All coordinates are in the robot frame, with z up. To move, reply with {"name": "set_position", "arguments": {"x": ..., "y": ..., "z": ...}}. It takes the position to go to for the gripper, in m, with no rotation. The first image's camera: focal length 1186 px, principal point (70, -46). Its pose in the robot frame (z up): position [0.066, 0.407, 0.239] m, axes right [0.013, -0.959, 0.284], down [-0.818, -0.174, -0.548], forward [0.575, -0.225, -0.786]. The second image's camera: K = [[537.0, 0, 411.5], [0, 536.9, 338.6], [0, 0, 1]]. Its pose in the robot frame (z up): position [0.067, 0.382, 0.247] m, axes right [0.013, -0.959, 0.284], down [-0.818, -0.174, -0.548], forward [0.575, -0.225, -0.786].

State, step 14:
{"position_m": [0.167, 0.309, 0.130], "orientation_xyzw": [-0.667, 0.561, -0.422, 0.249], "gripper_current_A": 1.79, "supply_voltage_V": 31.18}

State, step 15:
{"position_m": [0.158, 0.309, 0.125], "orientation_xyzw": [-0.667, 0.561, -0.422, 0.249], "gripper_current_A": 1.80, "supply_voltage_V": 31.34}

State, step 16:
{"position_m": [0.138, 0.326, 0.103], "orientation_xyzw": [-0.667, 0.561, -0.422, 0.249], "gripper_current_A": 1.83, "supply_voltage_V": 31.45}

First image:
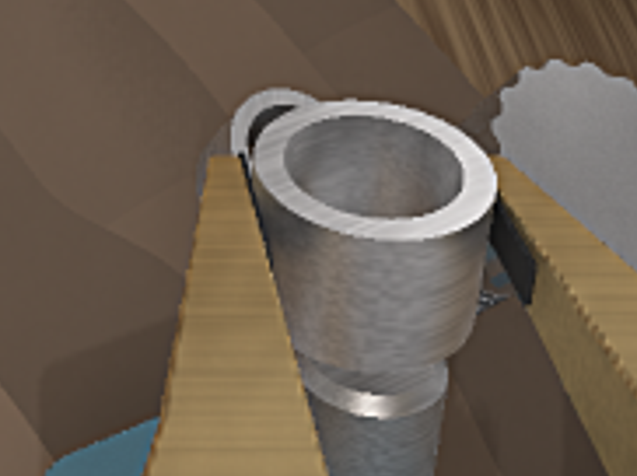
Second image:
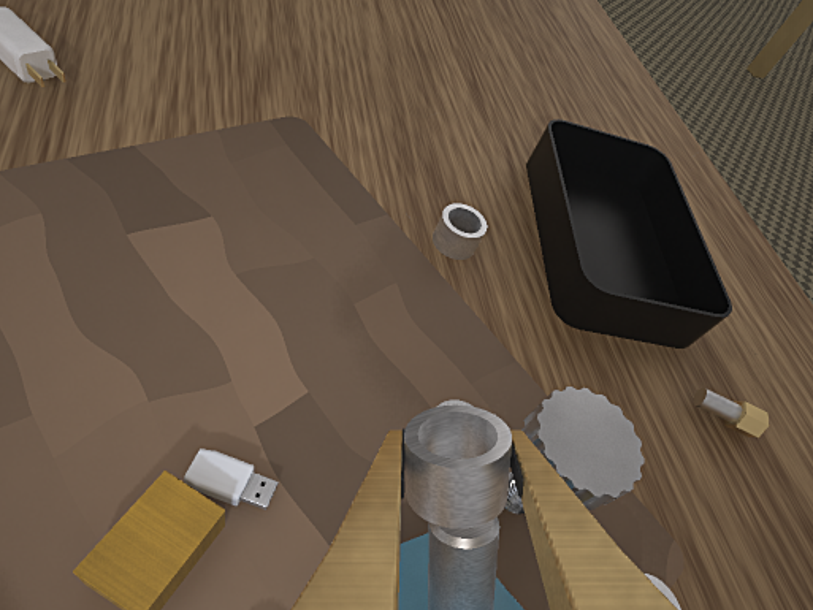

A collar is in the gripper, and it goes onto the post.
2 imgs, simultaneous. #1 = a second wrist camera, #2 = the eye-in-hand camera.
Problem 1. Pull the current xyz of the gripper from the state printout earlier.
[0.138, 0.326, 0.103]

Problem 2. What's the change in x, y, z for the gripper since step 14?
[-0.029, 0.017, -0.027]
